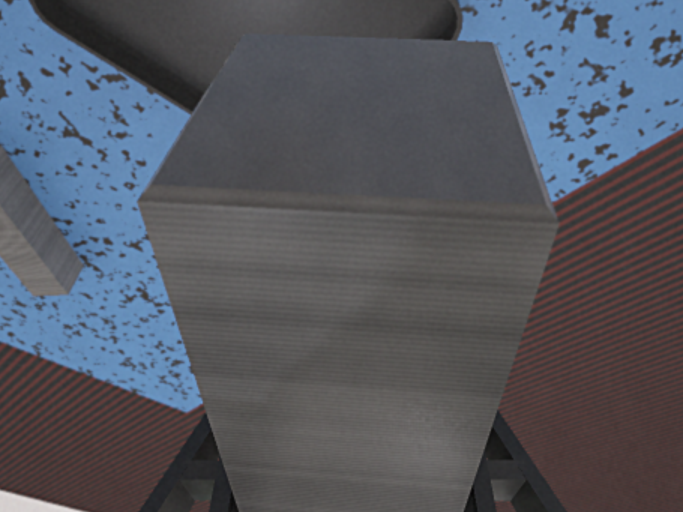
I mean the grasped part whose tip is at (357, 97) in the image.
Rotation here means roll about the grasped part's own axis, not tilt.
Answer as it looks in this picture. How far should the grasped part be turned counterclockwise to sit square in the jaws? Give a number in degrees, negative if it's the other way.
4.4
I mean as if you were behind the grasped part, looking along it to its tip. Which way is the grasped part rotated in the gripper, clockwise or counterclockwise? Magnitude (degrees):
4.4° counterclockwise
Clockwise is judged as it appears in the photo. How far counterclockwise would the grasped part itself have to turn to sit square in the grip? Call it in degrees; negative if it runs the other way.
4.4
